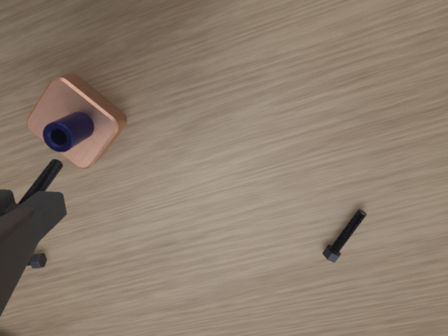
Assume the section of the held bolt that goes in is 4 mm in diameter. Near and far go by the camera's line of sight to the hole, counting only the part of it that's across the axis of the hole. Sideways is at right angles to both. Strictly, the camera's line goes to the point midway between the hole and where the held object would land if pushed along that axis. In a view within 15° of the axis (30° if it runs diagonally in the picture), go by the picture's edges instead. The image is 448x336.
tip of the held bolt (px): x=57, y=163
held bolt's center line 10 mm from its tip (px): x=41, y=184
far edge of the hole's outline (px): x=51, y=141
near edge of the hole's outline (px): x=63, y=134
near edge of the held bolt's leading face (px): x=61, y=161
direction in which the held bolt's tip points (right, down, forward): [0.08, -0.63, 0.77]
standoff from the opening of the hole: 2 mm
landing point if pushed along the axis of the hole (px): x=60, y=161
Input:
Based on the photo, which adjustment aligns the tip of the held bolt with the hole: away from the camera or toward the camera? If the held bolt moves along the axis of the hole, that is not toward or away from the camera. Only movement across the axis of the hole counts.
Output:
toward
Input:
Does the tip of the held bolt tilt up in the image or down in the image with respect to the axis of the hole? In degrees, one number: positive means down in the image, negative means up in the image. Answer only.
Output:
-15
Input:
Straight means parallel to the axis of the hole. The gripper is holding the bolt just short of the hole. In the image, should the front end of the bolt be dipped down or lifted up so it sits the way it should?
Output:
down
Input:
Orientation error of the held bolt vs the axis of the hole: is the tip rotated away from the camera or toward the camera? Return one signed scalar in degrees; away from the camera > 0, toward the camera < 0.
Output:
-10
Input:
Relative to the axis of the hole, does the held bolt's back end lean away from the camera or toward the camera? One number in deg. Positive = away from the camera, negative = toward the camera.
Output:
+10
